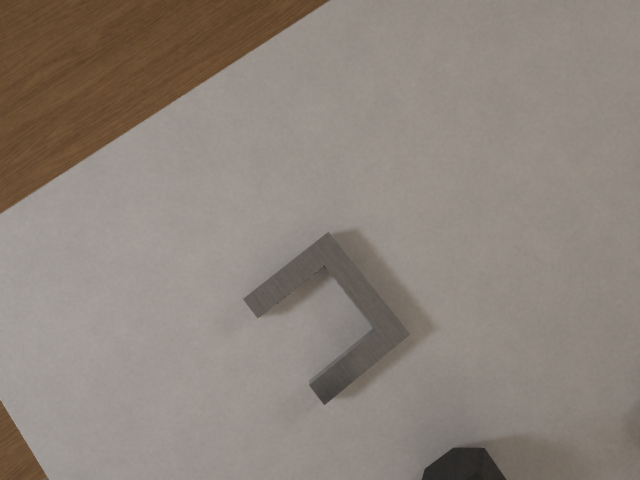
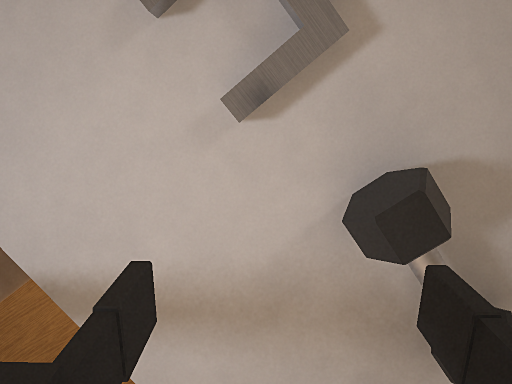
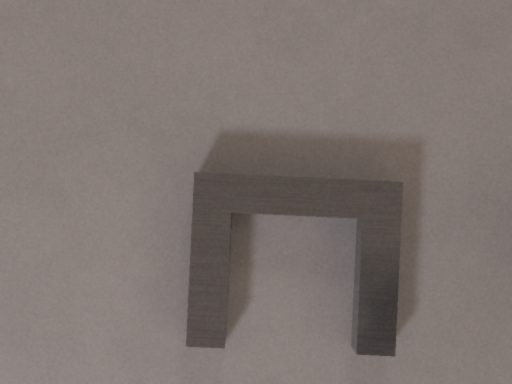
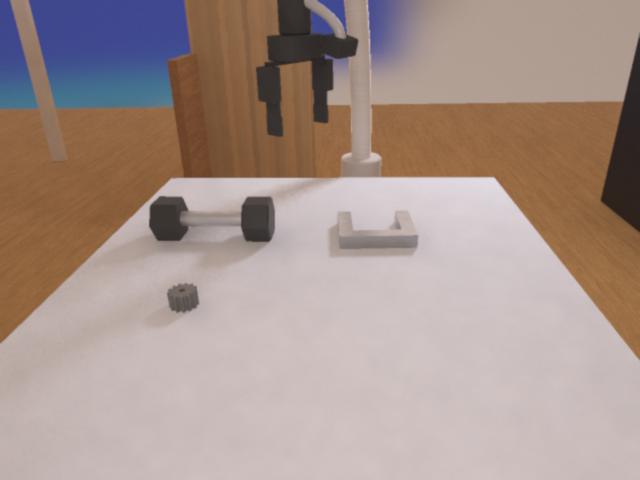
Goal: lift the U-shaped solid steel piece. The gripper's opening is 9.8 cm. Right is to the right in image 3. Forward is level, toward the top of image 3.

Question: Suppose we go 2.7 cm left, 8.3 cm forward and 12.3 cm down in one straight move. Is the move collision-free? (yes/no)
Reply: yes
